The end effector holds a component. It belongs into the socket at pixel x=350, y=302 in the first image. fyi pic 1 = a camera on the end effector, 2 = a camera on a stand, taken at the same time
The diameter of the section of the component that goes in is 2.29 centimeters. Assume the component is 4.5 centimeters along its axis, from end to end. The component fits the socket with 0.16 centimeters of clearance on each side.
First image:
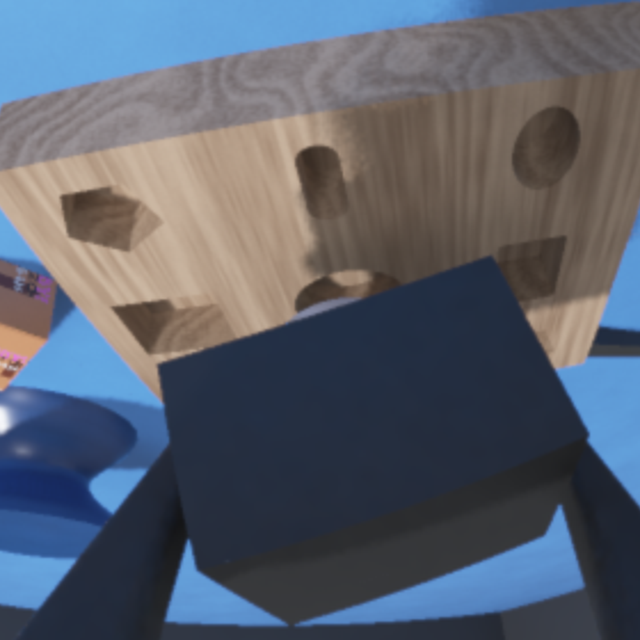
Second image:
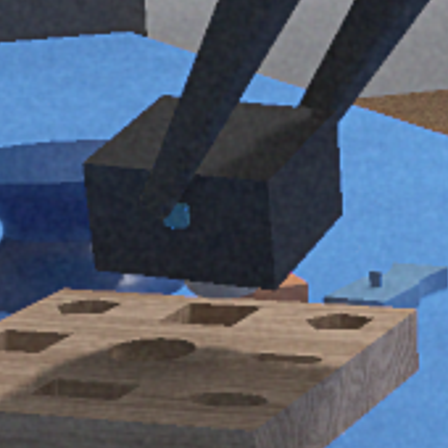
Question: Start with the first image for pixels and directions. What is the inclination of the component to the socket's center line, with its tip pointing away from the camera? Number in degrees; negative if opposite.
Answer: 4
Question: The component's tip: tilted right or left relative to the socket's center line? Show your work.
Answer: Tip at [330, 334]
30 mm back along its center line: [381, 477]
If it were straight, that would be at [347, 488]
The difference has a component of 34.7 px right
At about 6.02 px/mm, that's 34.7 / 6.02 = 5.8 mm
Its rear end leans asin(5.8 / 30) = 11° that way, so its tip points left
So: Left
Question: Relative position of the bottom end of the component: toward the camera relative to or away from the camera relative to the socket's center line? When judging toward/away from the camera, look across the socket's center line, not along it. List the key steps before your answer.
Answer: The first image: tip at [330, 334], socket at [350, 302]
The second image: tip at [225, 282], socket at [151, 349]
Let g be the gap along the axis, d the offset away from the first image's camera, and s the offset to the right in the first image
s ≈ -4.9 mm
In the first image it looks 5.6 mm out along the axis: 0.86 g + 0.52 d + 0.01 s = 5.6
In the second image it looks 22.0 mm across the axis (right is positive): -0.86 d - 0.51 s = 22.0
Solving: g = 20.3 mm, d = -22.7 mm
So: Toward
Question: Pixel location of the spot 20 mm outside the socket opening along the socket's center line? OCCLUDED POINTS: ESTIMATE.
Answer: [360, 380]
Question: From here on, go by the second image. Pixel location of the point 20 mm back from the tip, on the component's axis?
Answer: [219, 218]
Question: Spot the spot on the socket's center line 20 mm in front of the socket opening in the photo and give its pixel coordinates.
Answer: [147, 282]
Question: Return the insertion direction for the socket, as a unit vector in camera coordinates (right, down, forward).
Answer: [0.03, 0.95, 0.30]
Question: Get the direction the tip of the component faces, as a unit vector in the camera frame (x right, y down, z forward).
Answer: [0.03, 0.87, 0.49]
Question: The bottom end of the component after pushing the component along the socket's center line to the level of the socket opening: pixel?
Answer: [229, 351]
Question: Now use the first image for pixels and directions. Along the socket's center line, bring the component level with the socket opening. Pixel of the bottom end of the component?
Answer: [321, 247]
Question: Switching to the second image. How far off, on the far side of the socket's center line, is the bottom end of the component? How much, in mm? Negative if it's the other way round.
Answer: -7.0
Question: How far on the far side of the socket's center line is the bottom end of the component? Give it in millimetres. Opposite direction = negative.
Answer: -7.0
